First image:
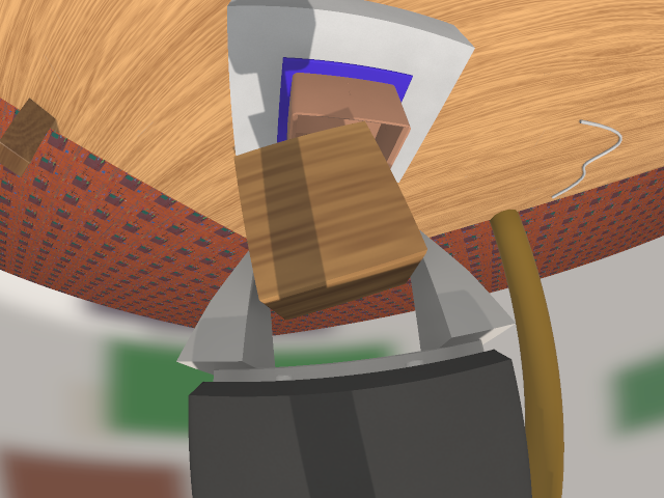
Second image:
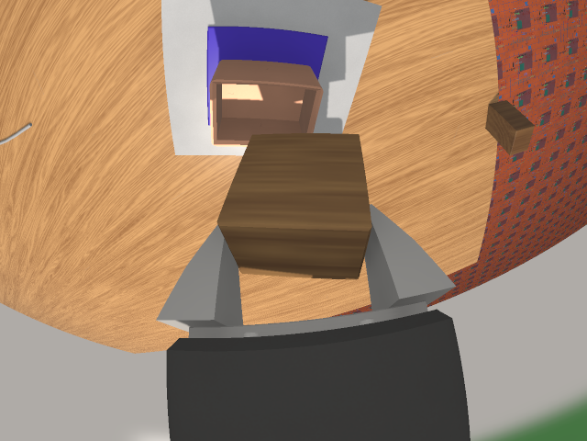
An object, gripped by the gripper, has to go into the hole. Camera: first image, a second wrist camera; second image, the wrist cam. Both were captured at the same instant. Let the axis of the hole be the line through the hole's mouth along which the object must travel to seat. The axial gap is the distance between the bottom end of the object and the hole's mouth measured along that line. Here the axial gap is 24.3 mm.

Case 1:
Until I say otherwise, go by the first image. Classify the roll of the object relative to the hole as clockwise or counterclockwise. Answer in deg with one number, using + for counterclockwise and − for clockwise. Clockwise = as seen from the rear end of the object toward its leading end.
14
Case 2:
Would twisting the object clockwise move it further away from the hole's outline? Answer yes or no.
No
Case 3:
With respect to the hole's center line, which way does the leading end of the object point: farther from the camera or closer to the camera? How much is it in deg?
closer, 3 degrees
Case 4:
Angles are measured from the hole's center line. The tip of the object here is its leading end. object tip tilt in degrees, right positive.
-12
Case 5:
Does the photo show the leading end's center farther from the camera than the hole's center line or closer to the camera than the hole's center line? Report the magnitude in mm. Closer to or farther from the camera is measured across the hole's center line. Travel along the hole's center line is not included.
closer, 17.5 mm
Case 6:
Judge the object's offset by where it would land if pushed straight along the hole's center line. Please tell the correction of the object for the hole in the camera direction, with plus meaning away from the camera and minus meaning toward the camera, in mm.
+17.5 mm
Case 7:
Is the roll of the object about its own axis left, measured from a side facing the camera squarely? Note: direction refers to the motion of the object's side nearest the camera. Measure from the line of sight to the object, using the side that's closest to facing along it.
no
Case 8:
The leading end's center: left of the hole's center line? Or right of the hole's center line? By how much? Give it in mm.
left, 20.4 mm
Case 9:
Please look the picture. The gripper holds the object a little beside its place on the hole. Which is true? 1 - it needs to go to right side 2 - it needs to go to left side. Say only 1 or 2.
1
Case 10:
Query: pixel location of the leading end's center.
[305, 163]
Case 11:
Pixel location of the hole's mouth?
[345, 148]
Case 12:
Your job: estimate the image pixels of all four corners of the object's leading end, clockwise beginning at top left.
[236, 155], [361, 121], [359, 171], [258, 200]
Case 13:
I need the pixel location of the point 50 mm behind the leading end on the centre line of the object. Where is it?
[338, 265]
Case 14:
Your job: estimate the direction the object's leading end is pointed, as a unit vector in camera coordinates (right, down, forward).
[-0.28, -0.89, 0.36]
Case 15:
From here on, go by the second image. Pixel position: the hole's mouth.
[264, 116]
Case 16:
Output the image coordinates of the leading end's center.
[306, 161]
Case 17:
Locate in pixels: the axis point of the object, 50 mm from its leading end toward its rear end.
[297, 234]
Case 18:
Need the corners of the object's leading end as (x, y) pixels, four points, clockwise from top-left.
[254, 135], [356, 134], [352, 186], [264, 184]
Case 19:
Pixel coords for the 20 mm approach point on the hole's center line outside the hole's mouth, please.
[264, 135]
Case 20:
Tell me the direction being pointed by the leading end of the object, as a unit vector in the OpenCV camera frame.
[0.11, -0.77, 0.63]
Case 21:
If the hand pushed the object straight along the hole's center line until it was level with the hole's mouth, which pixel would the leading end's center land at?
[300, 136]
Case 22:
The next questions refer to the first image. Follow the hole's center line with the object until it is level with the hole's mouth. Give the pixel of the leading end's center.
[304, 127]
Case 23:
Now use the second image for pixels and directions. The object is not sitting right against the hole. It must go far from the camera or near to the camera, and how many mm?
Near to the camera, by 18.3 mm.
